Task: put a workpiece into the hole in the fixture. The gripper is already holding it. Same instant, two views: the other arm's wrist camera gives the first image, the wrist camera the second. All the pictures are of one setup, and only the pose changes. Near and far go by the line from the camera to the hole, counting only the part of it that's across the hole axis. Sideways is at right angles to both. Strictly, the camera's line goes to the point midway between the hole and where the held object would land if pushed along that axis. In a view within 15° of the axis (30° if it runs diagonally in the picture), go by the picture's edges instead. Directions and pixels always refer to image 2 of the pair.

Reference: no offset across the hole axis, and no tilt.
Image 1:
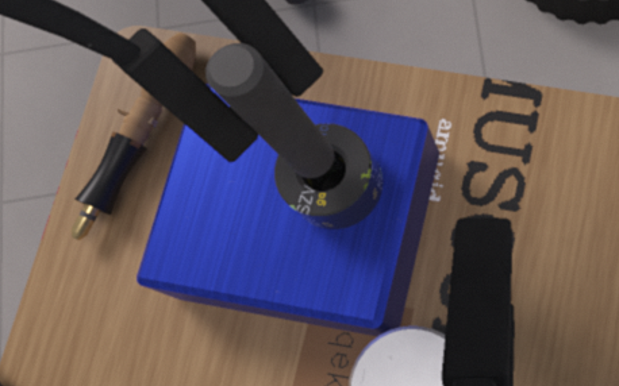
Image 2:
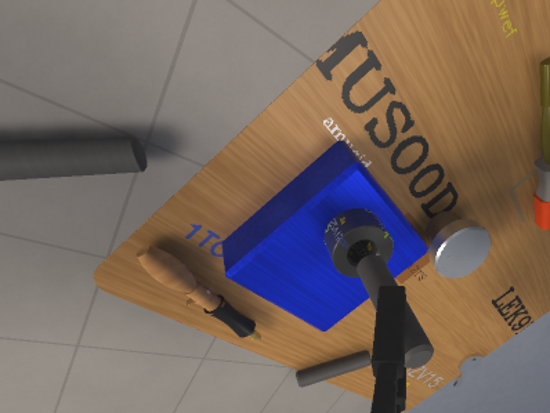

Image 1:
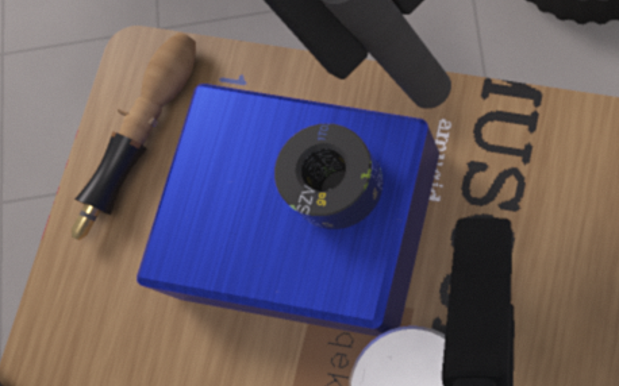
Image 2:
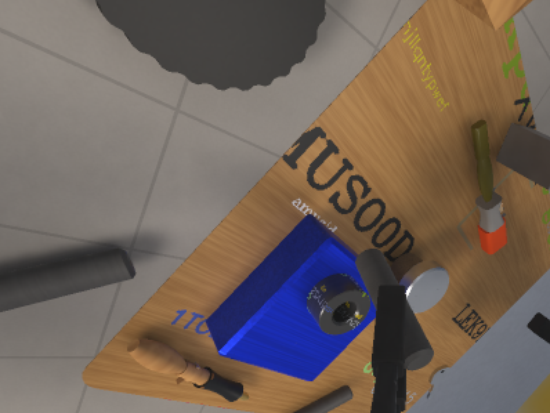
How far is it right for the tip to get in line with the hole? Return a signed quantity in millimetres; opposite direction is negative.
-21.3
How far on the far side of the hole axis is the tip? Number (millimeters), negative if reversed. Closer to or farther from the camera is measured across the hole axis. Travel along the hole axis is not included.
-25.9
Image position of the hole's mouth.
[346, 313]
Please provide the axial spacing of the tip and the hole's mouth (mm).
7.4 mm

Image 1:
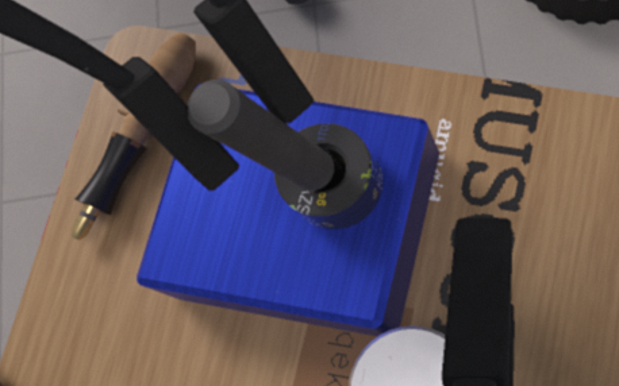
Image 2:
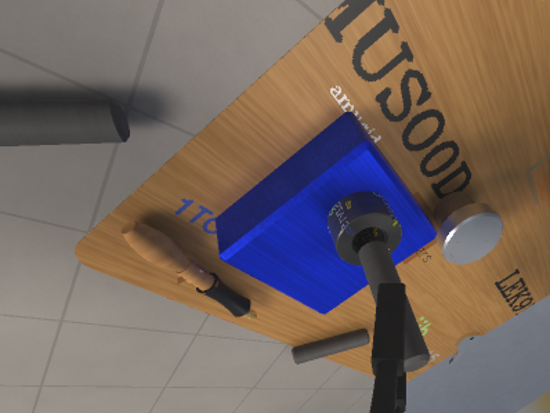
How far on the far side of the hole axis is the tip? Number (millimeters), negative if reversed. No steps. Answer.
1.6
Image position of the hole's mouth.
[370, 241]
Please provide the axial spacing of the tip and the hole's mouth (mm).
1.8 mm
